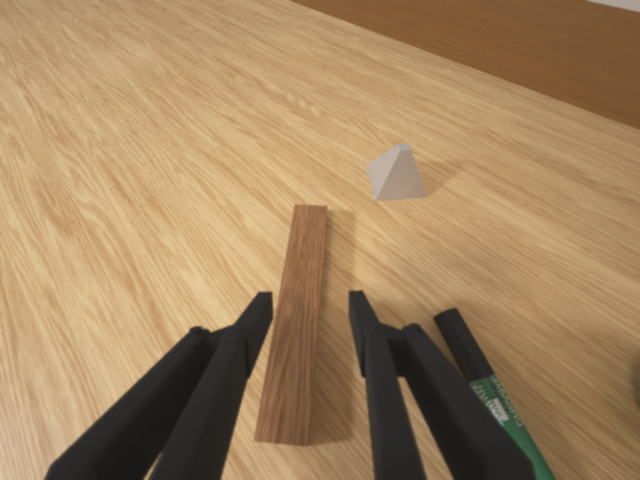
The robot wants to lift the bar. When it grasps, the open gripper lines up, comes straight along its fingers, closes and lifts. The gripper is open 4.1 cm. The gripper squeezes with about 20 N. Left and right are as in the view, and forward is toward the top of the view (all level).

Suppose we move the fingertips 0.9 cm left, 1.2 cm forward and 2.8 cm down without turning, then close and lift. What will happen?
It's held firmly, and lifts cleanly.
